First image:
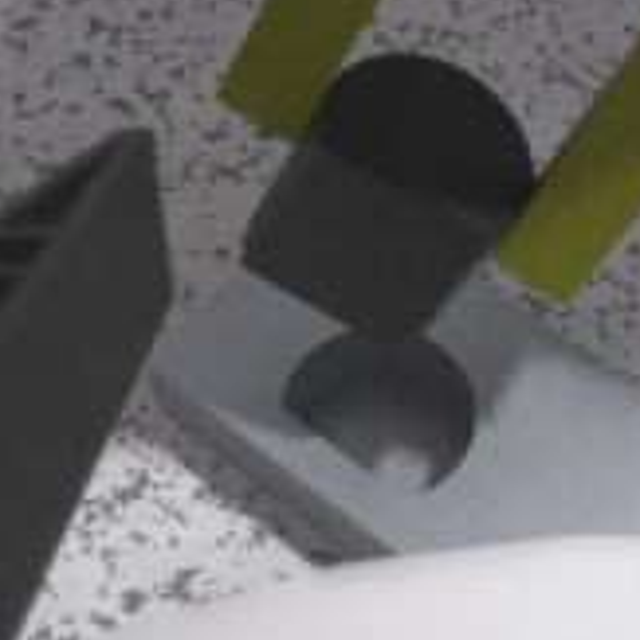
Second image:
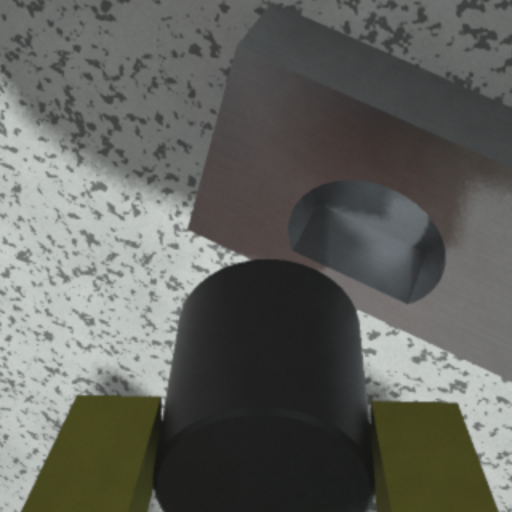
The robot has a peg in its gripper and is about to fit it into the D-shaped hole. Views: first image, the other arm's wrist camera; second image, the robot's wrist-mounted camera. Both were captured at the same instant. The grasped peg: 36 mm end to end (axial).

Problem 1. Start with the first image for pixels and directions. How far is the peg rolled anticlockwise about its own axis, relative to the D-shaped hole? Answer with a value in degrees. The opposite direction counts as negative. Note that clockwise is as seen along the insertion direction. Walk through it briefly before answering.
Across its leading end, its midline runs from [255, 220] to [426, 319]
Matched to the D-shaped hole, that would run from [270, 202] to [413, 338]
So it's rolled about 17° anticlockwise
Final answer: 17
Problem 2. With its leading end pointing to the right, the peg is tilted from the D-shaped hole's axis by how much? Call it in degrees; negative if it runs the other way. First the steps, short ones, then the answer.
Leading end at [341, 269]
30 mm back along its center line: [414, 168]
If it were straight, that would be at [337, 157]
The difference has a component of 77.0 px to the right
At about 7.32 px/mm, that's 77.0 / 7.32 = 10.5 mm
Its rear end leans asin(10.5 / 30) = 20° that way, so its leading end points to the left
Final answer: -20
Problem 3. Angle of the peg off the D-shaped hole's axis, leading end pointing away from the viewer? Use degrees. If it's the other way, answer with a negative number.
1
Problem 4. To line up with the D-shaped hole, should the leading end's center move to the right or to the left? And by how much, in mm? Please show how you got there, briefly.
Leading end at [341, 269], D-shaped hole at [378, 412]
Gap along the axis ≈ 32.7 mm
Pushed straight in, it lands at [346, 369]
Its miss has a component of 31.6 px to the left
Scale that way ≈ 6.06 px/mm
Offset = 31.6 / 6.06 = 5.2 mm
Final answer: right, 5.2 mm
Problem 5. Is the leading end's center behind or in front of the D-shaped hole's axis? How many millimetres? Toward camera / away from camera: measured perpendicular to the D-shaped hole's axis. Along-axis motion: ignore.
behind, 8.1 mm
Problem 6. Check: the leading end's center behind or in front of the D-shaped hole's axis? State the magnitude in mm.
behind, 8.1 mm
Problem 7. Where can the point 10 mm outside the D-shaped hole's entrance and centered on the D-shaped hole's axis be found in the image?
[378, 385]
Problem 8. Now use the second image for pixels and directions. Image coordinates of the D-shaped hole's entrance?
[364, 247]
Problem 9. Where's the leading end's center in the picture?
[268, 331]
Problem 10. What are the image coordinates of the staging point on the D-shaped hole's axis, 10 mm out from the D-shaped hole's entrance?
[350, 279]
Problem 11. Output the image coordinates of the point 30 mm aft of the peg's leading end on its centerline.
[264, 460]
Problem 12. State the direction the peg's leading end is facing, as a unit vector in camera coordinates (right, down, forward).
[0.04, -0.57, 0.82]
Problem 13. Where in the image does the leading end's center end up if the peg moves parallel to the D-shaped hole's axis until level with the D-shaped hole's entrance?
[326, 218]
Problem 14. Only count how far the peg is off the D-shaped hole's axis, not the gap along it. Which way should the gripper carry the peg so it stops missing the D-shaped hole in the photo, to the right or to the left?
It should carry it to the right.
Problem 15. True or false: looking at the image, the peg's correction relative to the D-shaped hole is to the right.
True
